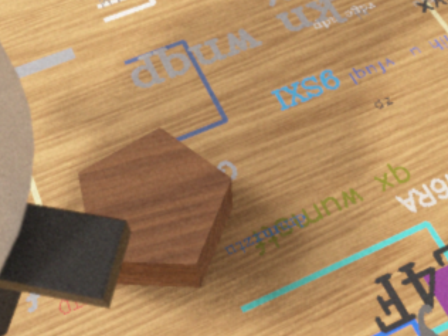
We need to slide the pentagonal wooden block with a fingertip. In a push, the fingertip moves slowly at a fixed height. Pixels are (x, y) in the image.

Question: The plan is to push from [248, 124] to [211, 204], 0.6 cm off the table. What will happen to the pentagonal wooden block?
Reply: It slides, and turns clockwise by about 5° (seen from above).
